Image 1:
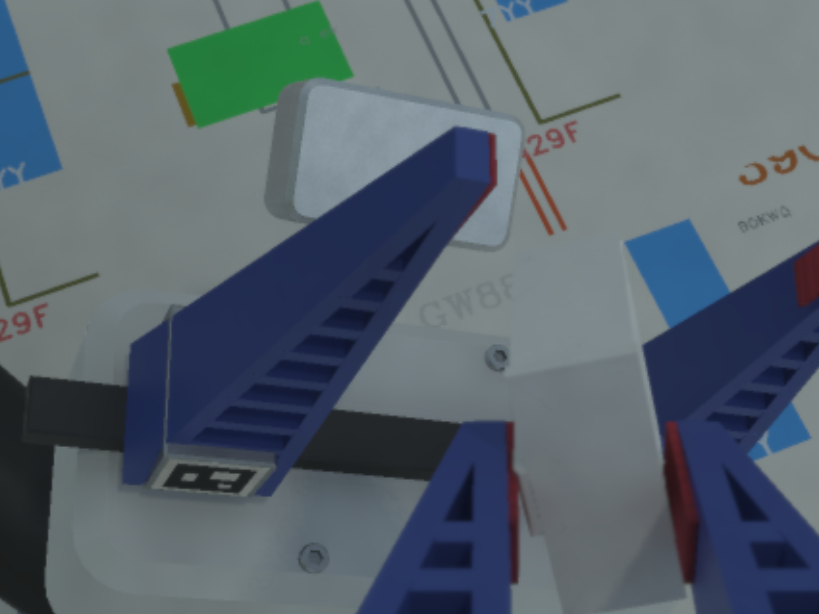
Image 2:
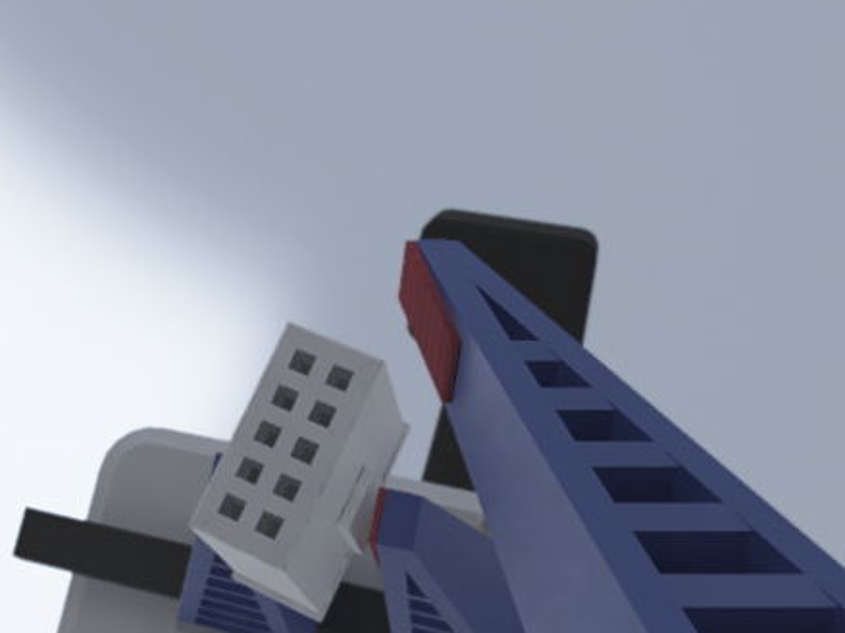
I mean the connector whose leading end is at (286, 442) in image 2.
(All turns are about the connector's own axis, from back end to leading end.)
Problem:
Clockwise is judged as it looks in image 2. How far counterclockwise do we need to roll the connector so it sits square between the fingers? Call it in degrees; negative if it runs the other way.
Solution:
13
